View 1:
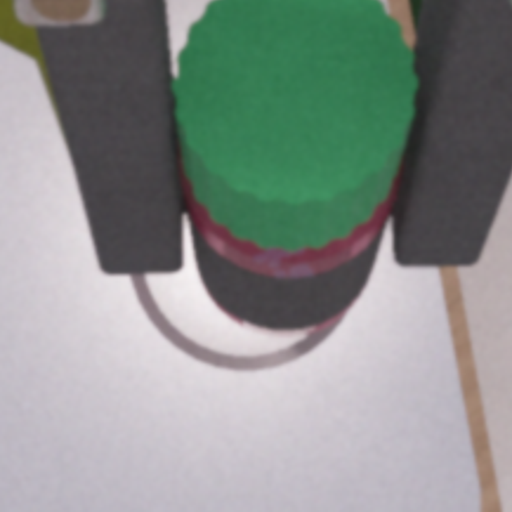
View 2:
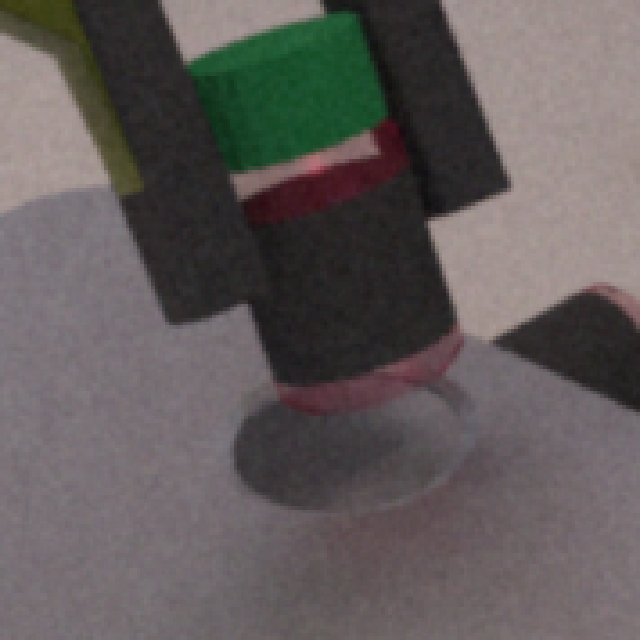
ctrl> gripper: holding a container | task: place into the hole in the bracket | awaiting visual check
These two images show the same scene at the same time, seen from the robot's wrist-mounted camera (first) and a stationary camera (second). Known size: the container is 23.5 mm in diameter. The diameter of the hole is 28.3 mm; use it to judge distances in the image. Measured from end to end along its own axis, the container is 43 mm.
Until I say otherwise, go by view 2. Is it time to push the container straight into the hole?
Not yet. Swing the container's back end 10 degrees to the right and 19 degrees nearer to the camera, pivoting on its leading end. Move the container 4.4 mm to the left and 2.0 mm nearer to the camera. Then guide it straight in.
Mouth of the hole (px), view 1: (246,250)
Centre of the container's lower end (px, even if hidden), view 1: (284,252)
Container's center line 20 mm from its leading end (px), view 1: (288,188)
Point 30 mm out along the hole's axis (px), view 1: (247,258)
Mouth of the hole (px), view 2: (346,433)
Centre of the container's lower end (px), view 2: (376,382)
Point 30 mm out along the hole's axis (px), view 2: (317,225)
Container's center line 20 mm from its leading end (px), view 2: (326,228)
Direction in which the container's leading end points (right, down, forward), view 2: [0.29, 0.92, 0.27]
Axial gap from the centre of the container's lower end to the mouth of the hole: 5.5 mm
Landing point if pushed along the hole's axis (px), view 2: (381,418)
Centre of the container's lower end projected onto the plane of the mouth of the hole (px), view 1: (282,250)

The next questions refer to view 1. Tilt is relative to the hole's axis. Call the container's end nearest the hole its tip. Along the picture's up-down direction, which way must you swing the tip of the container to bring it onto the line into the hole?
Upward

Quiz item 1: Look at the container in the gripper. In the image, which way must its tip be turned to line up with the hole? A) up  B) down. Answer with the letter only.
A
